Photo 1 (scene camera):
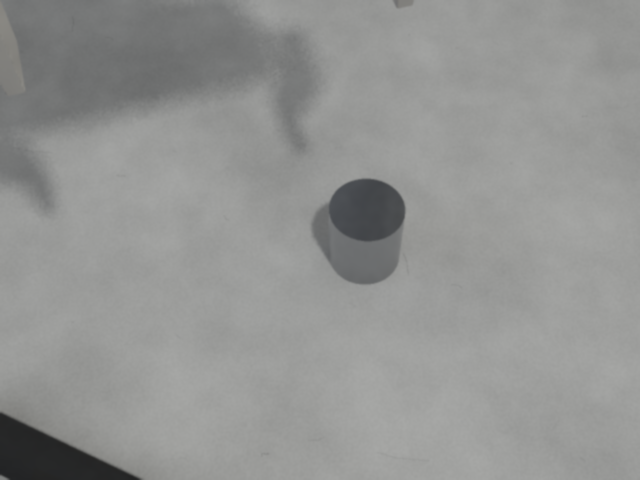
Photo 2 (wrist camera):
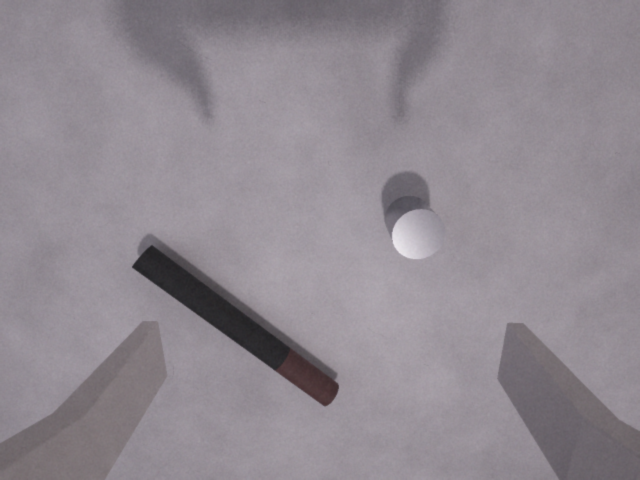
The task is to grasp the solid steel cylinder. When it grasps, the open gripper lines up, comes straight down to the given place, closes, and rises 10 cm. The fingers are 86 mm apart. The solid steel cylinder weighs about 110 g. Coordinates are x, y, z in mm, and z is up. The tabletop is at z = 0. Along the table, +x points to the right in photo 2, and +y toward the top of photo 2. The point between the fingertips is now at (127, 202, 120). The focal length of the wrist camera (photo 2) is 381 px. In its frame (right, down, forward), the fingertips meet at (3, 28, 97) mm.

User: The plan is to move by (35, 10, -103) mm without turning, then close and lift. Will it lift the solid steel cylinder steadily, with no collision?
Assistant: Yes.
